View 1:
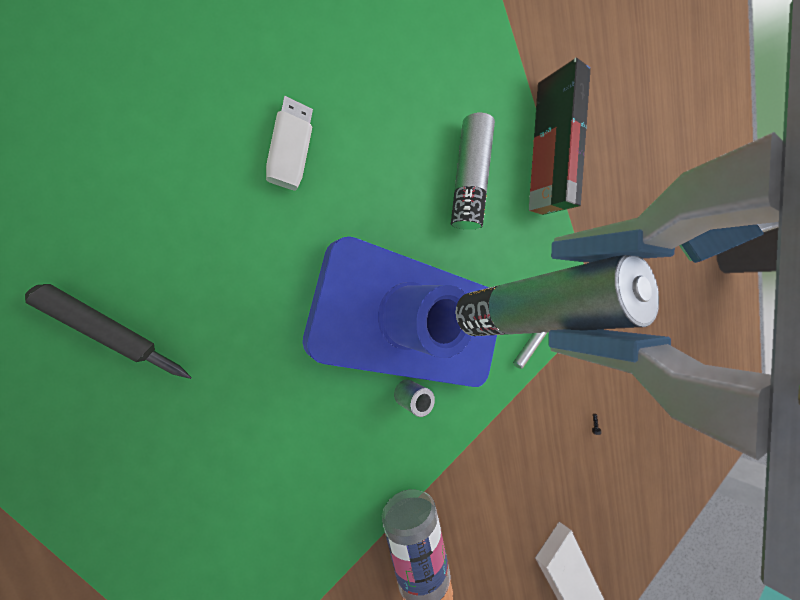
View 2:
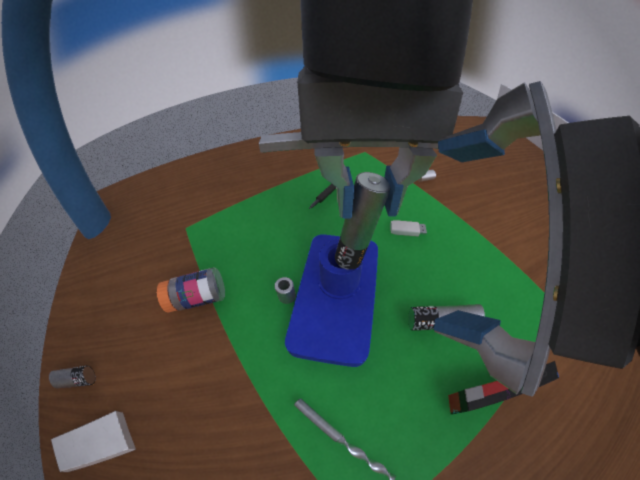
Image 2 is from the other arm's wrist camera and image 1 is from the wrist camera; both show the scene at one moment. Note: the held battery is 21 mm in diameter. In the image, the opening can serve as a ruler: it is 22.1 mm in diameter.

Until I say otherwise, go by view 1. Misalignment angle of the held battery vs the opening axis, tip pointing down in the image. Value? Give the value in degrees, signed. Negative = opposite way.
9.5
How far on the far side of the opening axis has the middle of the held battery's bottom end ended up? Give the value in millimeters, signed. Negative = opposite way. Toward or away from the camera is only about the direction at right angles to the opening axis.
9
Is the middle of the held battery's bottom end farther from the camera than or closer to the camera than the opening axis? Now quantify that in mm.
farther, 9 mm
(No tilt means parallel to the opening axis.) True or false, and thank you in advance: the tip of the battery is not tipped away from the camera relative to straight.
False
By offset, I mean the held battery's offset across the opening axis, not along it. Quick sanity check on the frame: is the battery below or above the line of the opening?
Above
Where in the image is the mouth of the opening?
(447, 321)
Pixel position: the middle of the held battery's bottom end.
(473, 314)
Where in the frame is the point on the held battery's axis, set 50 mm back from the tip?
(571, 299)
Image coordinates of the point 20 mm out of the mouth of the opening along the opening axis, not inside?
(477, 326)
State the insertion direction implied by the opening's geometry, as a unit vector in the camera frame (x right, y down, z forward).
[-0.48, -0.03, 0.88]
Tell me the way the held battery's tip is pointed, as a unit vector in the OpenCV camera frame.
[-0.44, 0.14, 0.89]
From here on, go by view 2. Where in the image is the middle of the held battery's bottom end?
(348, 258)
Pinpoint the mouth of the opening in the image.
(341, 255)
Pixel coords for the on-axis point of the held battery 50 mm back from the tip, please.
(365, 207)
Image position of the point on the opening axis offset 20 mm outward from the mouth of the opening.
(342, 239)
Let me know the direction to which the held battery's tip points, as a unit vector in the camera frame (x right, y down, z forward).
[-0.15, 0.69, 0.71]
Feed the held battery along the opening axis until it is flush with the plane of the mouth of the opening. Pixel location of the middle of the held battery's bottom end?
(347, 264)
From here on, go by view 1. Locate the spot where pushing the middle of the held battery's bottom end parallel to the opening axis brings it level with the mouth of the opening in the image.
(462, 313)
